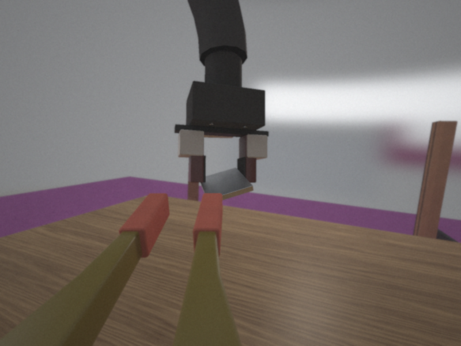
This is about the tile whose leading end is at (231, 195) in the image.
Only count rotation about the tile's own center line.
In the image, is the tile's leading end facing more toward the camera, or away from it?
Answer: Toward
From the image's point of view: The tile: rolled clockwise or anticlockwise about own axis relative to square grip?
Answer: Anticlockwise
